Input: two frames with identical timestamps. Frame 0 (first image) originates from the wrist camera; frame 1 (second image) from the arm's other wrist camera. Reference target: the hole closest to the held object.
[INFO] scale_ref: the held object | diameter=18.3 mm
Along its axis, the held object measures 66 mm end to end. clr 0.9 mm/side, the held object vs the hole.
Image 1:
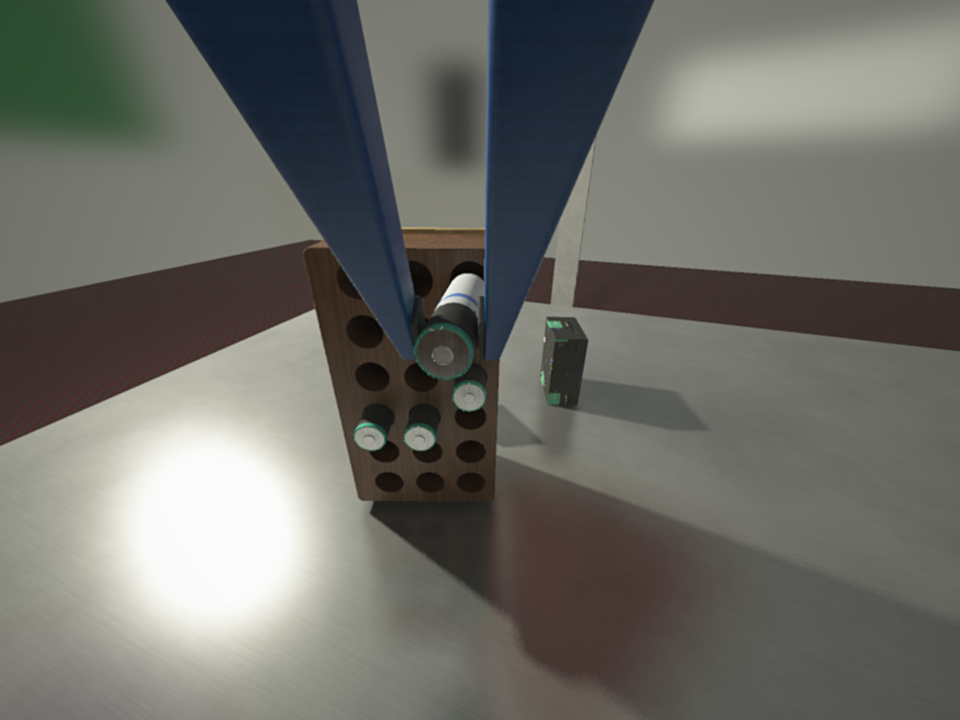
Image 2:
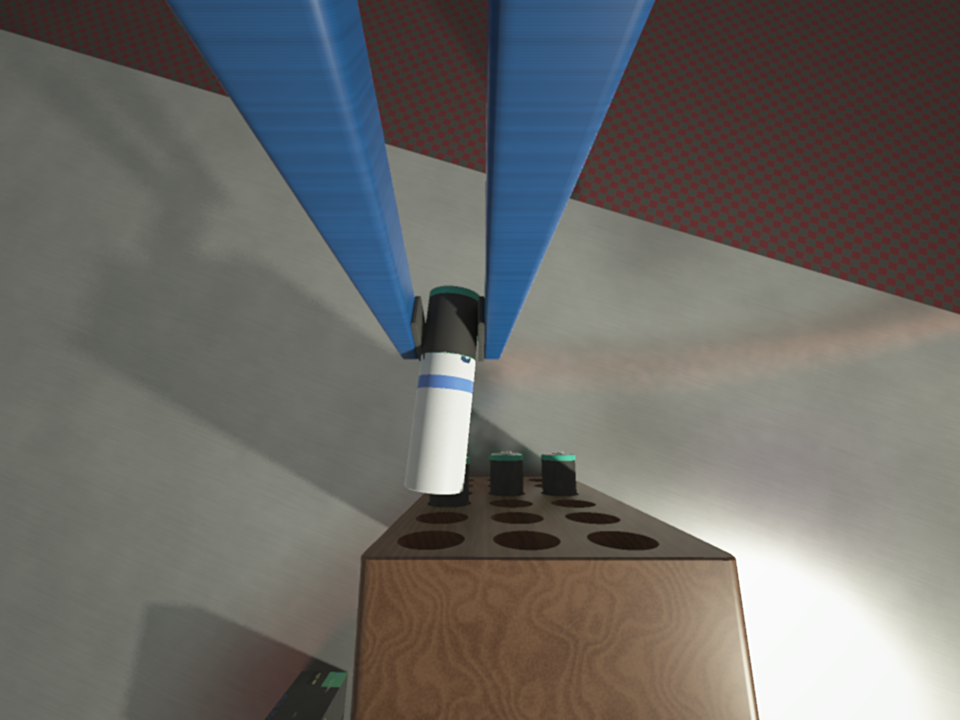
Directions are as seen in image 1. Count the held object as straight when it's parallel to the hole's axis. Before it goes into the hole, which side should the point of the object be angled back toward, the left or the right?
It should be angled back toward the left.

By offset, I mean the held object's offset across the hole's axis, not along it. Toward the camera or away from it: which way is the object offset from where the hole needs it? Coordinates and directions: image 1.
Away
